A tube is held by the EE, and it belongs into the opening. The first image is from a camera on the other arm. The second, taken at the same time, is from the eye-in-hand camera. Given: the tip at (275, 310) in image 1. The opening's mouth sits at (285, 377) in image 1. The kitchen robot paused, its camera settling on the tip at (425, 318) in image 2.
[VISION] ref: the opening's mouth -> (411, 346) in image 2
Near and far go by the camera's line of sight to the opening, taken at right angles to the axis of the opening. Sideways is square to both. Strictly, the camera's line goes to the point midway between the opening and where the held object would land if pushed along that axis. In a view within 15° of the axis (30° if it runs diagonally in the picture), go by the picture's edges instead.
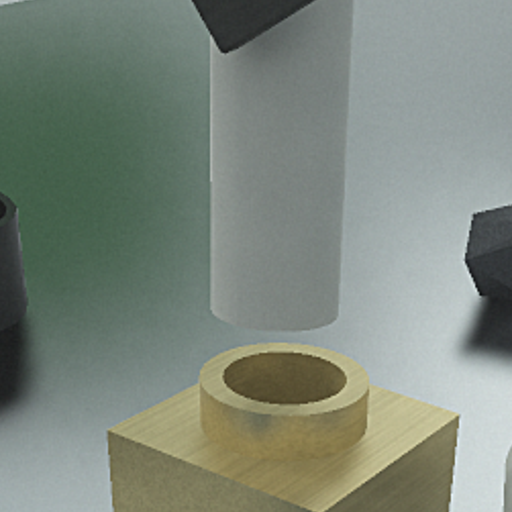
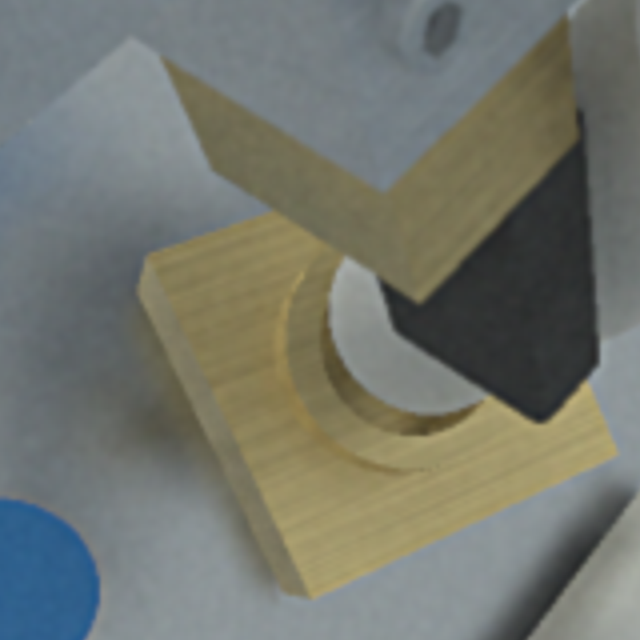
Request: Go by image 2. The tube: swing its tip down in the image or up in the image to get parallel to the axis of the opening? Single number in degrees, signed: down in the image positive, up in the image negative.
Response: -1

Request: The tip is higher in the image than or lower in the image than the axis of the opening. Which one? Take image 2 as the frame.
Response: higher

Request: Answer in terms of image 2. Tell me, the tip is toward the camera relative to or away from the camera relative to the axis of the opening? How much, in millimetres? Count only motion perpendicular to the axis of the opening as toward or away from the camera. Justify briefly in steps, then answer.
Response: Image 2: tip at (425, 318), opening at (411, 346)
Image 1: tip at (275, 310), opening at (285, 377)
Let g be the gap along the axis, d the offset away from image 2's camera, and s the offset downward in image 2
s ≈ -1.9 mm
In image 2 it looks 3.1 mm out along the axis: 0.28 g + 0.96 d + 0.02 s = 3.1
In image 1 it looks 11.7 mm out along the axis: 0.91 g + 0.38 d - 0.19 s = 11.7
Solving: g = 12.6 mm, d = -0.4 mm
So: toward, 0.4 mm

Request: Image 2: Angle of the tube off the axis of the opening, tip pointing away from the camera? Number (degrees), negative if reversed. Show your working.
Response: If it were straight, the tube would be seen about 17° from end-on
It's seen about 21° from end-on
Its back end leans 21 - 17 = 4° away from the camera, so its tip points toward the camera
So: -4

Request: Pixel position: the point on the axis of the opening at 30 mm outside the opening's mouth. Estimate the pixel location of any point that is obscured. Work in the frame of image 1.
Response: (287, 215)

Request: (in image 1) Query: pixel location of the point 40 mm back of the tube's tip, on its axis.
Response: (280, 70)

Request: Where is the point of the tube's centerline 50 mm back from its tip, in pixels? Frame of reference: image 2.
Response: (598, 193)

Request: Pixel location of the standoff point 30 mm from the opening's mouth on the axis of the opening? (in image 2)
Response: (479, 306)

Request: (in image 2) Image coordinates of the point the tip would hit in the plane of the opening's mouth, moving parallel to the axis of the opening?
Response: (400, 334)

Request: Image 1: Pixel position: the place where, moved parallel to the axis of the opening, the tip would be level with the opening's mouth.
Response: (274, 375)
